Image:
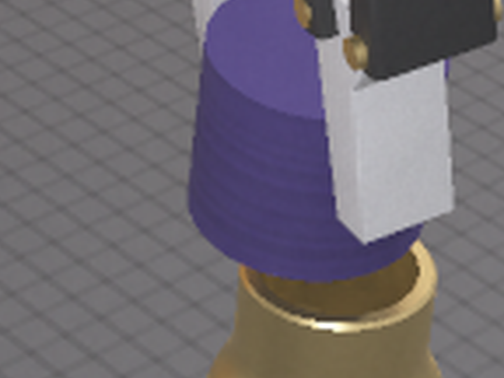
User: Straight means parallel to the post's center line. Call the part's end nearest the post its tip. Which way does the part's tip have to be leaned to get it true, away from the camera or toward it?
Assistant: Toward

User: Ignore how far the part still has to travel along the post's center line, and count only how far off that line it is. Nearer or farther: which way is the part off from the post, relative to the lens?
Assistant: Farther

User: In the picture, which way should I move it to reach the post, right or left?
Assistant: right

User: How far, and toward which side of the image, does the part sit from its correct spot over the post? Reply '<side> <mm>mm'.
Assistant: left 6mm

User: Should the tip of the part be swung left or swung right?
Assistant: It should be swung right.

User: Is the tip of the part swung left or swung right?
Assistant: It's swung left.

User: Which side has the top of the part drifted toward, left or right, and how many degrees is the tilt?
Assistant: Right, 2°
